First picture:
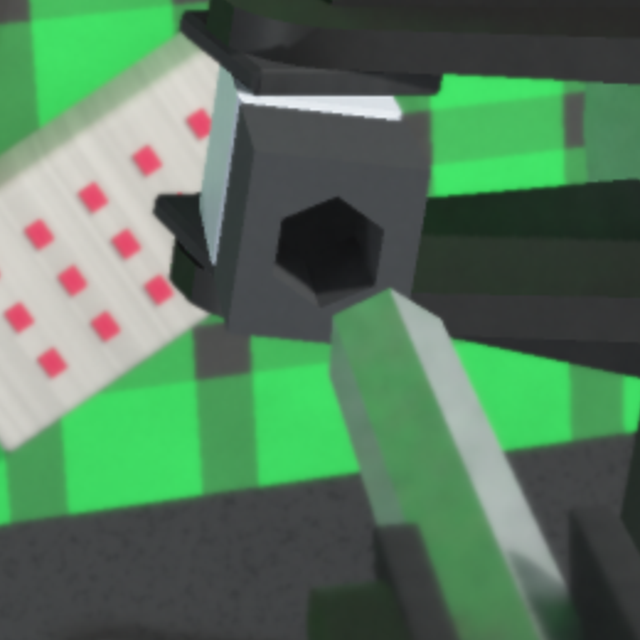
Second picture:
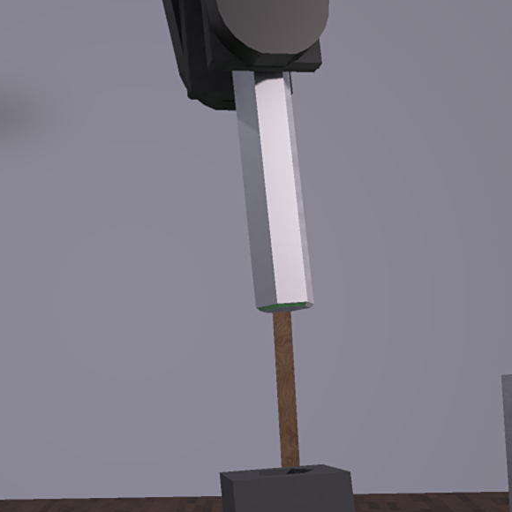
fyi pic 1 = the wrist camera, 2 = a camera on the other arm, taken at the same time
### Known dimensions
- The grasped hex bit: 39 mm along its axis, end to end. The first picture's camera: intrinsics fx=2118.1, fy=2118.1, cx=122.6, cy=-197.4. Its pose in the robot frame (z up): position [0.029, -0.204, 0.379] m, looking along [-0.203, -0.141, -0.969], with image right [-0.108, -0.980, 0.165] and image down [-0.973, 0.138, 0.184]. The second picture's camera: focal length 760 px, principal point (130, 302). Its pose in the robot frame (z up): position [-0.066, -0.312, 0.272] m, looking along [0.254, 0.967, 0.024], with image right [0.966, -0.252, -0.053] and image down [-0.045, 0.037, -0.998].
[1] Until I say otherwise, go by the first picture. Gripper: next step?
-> Turn the grasped hex bit 4° clockwise, as seen from its back end. Shift the grasped hex bit 1 mm to the left and 2 mm further from the camera. Then slide it straight in.
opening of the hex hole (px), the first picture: (328, 252)
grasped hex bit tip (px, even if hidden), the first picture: (383, 343)
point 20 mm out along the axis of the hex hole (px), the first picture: (379, 397)
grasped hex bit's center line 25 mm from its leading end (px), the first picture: (482, 593)
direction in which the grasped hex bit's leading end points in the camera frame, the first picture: [-0.06, -0.19, 0.98]
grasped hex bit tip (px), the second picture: (285, 309)
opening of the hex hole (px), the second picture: (280, 471)
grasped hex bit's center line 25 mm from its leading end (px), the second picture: (264, 105)
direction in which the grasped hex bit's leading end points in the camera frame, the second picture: [0.08, 0.99, -0.13]
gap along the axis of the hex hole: 19 mm
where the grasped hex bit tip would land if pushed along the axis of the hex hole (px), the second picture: (302, 470)
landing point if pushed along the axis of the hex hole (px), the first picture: (335, 216)
